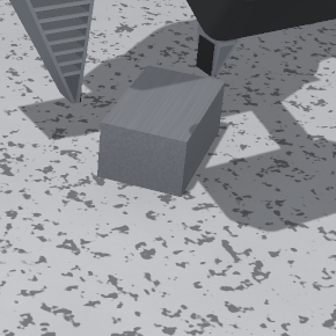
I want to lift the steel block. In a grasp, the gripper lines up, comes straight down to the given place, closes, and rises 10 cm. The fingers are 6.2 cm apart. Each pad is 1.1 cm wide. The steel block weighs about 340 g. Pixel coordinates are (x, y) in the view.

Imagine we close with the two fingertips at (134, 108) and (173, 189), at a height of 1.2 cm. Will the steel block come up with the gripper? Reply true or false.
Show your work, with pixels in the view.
Way in: a finger hits the steel block at (149, 82).
Answer: false
